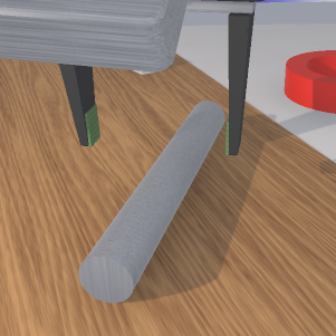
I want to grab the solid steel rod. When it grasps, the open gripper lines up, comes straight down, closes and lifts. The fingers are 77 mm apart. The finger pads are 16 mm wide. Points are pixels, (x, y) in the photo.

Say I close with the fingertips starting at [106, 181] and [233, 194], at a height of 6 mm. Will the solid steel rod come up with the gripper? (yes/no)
yes
